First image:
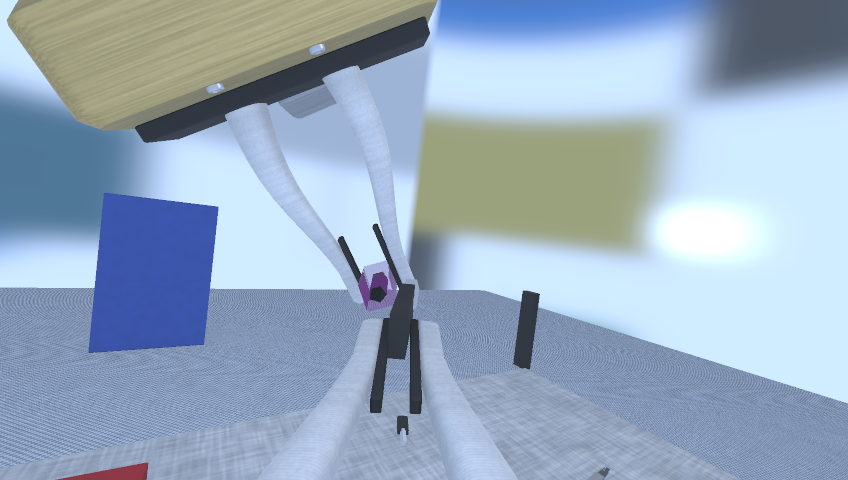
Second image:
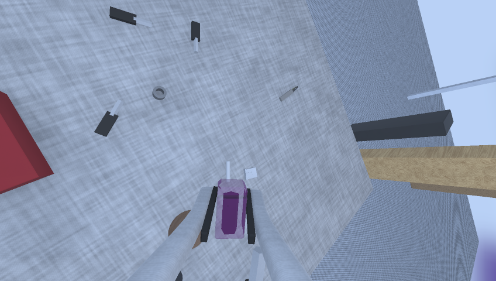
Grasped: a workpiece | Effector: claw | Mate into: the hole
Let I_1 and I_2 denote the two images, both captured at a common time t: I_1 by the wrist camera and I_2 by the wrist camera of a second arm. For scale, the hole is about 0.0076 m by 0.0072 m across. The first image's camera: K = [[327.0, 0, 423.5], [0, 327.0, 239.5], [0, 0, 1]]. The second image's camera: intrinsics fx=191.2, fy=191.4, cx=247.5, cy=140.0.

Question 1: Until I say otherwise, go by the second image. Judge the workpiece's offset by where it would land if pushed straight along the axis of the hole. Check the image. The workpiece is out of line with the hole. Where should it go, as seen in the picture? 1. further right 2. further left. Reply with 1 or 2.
2

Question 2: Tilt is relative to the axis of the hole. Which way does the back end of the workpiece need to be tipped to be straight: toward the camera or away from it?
The back end needs to be tipped away from the camera.

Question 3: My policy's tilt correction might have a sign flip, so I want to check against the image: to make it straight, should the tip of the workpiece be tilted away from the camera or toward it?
The tip should be tilted toward the camera.

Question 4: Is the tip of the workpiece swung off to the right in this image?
Yes.

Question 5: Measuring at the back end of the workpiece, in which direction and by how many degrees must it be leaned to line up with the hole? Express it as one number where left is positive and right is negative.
-3°
